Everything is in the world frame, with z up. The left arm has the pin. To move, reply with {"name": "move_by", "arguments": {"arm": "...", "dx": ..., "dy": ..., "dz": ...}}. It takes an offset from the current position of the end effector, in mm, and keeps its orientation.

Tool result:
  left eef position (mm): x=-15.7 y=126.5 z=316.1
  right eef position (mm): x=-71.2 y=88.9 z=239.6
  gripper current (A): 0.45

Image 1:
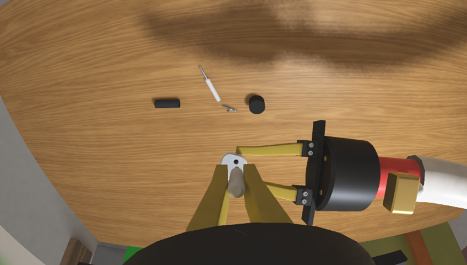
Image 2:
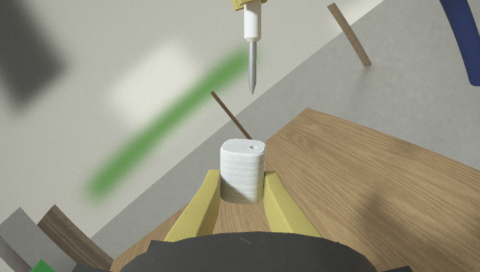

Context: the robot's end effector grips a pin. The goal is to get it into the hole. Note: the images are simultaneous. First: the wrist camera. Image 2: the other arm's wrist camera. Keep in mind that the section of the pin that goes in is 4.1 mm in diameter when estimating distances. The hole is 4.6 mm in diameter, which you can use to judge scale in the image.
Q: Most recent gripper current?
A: 0.45 A
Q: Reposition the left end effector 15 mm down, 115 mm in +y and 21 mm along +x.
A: {"name": "move_by", "arguments": {"arm": "left", "dx": 21.0, "dy": 115.0, "dz": -15.0}}
